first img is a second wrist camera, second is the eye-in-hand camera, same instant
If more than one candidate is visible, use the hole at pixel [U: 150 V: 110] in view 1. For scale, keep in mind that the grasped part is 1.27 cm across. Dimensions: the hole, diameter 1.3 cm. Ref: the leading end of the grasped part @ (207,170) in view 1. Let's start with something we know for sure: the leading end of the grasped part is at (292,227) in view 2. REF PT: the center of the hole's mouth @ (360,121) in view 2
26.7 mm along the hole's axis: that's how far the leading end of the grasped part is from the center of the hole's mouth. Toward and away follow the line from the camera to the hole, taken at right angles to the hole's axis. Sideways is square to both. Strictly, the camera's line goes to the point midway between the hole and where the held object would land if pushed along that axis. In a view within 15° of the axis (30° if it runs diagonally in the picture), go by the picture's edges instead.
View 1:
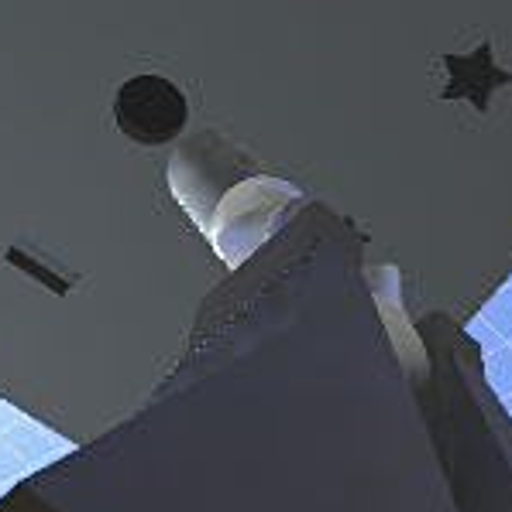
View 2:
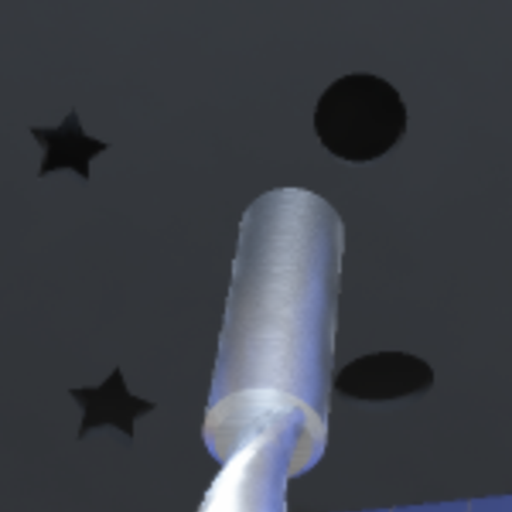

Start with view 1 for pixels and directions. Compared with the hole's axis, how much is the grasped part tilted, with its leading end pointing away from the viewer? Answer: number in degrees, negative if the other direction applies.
19

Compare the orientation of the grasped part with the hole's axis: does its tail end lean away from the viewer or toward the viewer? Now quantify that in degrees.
19° toward

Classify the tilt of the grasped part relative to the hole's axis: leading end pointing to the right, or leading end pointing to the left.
Left
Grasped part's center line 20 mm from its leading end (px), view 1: (232,195)
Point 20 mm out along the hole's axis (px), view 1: (128,154)
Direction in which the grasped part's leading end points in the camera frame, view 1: [-0.38, -0.13, 0.92]
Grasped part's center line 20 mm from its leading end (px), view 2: (279,323)
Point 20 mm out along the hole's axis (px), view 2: (369,142)
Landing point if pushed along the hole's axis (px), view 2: (290,188)
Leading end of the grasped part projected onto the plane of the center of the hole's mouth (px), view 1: (228,109)

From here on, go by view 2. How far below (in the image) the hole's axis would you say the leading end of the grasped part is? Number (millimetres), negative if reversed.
9.4

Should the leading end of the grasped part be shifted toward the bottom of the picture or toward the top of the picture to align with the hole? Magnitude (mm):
9.4 mm up
